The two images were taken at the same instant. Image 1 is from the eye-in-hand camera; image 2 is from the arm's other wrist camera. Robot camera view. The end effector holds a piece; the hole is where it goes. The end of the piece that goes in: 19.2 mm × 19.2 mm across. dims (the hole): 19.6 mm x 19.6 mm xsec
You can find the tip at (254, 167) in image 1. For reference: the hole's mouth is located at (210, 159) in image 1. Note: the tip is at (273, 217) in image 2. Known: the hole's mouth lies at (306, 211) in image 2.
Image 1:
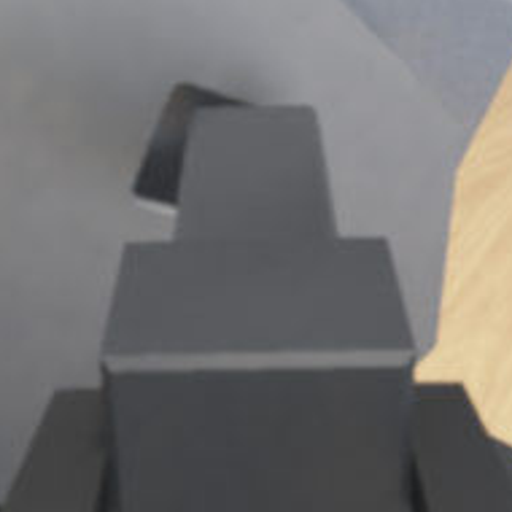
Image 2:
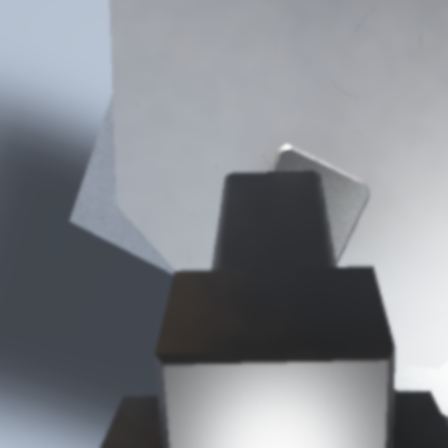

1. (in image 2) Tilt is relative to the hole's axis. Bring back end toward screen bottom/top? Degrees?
Toward screen top, 6.0°
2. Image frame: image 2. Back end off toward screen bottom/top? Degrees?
Toward screen bottom, 6.0°
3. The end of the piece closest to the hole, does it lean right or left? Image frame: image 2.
It leans left.
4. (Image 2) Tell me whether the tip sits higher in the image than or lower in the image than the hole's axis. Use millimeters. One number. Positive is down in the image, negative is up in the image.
1
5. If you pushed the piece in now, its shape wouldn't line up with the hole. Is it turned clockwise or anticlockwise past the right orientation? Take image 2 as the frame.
It's turned anticlockwise past it.
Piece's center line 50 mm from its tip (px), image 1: (256, 299)
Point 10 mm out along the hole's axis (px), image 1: (226, 186)
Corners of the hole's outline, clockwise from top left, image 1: (176, 82), (291, 120), (242, 231), (129, 199)
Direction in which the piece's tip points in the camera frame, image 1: [0.01, -0.46, 0.89]
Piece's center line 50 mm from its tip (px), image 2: (275, 315)
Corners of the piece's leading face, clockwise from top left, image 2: (228, 175), (317, 173), (317, 258), (231, 260)
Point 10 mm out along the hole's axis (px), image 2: (294, 220)
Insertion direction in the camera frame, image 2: [0.28, -0.35, 0.90]
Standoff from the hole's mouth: 6 mm
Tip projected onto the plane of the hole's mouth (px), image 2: (280, 212)
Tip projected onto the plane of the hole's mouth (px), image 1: (244, 152)
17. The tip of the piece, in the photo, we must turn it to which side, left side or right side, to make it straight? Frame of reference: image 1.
left
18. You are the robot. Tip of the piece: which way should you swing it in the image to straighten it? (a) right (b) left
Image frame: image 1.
b
